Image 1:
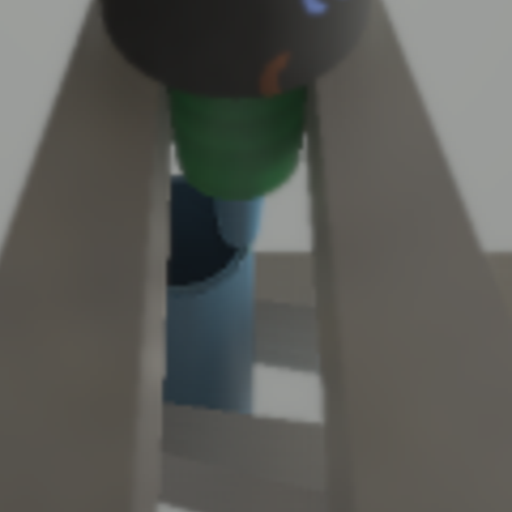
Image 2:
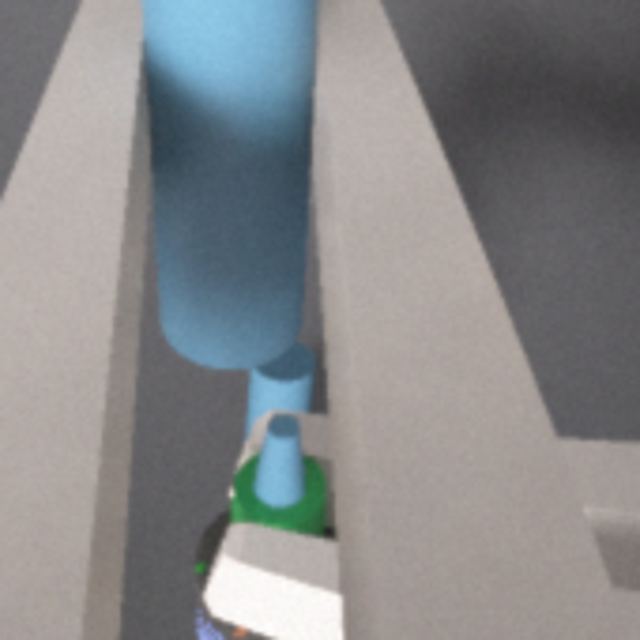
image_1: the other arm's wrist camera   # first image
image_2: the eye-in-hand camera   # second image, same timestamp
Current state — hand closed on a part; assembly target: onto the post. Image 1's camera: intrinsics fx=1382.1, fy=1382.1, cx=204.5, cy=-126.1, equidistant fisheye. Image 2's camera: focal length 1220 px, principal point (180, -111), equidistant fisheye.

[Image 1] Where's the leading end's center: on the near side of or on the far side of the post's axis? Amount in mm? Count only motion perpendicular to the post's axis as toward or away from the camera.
7 mm to the far side
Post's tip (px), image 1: (239, 230)
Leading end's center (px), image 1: (178, 232)
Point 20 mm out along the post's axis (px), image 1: (241, 347)
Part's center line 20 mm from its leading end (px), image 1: (186, 340)
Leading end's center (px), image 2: (231, 316)
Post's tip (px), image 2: (283, 426)
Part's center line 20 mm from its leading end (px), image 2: (231, 167)
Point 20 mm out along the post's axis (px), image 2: (290, 295)
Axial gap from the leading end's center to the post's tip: 9 mm
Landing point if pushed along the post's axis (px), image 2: (231, 374)
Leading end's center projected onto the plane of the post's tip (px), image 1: (173, 172)
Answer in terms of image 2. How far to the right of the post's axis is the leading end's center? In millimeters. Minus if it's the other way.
-5
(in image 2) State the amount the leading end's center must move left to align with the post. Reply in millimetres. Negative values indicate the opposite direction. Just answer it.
-5
